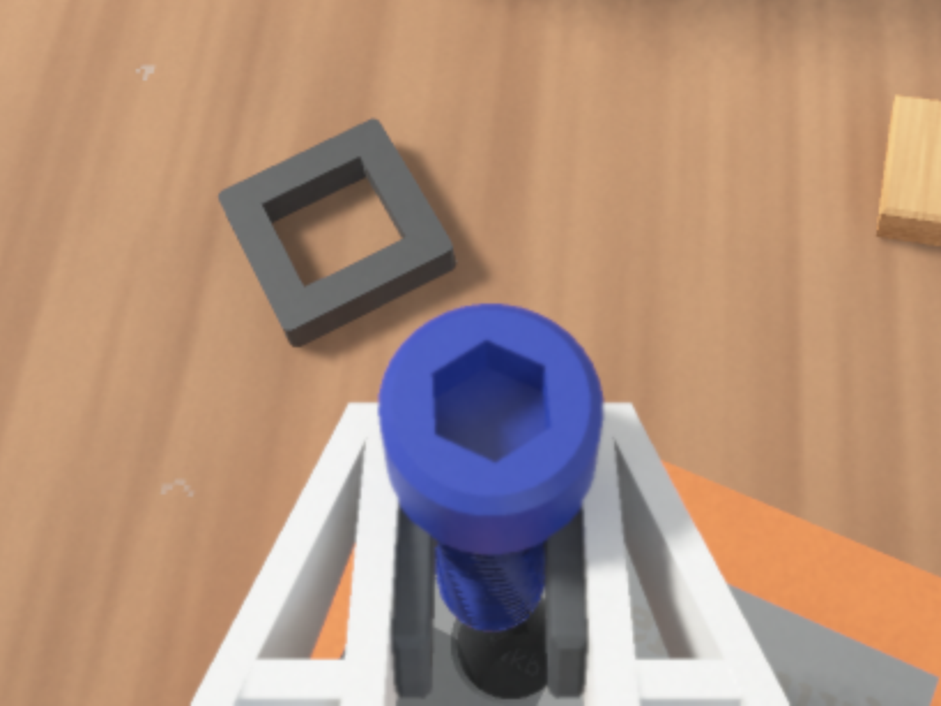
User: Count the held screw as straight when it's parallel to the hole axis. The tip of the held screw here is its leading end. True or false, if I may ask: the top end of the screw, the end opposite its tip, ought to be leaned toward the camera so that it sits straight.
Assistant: False

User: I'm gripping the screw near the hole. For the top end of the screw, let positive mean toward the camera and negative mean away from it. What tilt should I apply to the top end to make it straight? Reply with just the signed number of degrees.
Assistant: -3

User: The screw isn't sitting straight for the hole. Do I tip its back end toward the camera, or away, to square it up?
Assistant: Away

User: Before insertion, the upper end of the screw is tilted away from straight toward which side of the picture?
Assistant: Right

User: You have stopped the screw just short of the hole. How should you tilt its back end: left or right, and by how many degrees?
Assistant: Left, 5°

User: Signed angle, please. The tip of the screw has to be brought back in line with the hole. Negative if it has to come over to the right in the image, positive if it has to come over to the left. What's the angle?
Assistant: -5°
